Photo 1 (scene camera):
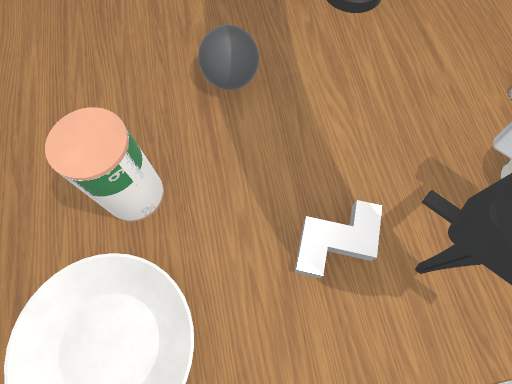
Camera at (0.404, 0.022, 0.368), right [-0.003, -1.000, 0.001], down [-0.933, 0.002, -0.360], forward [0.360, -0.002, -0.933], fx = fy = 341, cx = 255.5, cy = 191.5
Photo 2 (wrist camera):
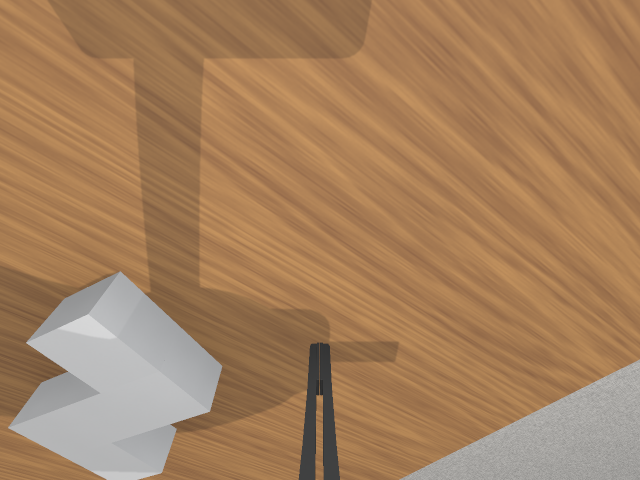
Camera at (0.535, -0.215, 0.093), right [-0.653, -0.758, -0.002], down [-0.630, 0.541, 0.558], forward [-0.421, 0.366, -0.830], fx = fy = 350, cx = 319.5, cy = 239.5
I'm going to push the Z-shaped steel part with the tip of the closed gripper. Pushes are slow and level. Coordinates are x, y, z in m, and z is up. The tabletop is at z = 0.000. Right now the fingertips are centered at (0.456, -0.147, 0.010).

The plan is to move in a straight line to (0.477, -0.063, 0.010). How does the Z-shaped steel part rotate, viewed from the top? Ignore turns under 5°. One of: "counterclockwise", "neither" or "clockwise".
clockwise
